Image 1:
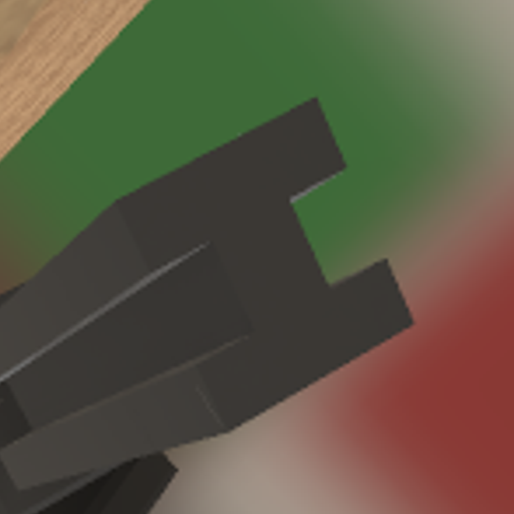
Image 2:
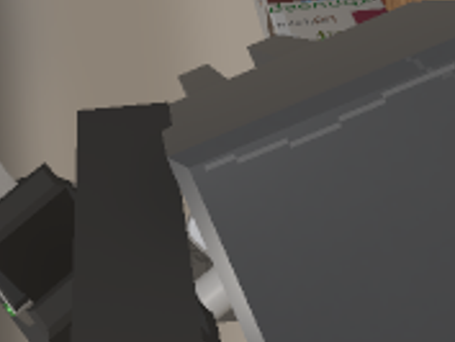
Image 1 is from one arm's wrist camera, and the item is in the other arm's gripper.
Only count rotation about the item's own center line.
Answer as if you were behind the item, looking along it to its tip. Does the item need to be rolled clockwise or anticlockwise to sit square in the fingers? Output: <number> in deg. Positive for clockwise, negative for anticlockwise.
17.7

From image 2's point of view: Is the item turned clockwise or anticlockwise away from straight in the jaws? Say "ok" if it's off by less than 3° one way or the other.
anticlockwise

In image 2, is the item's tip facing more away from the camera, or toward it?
away
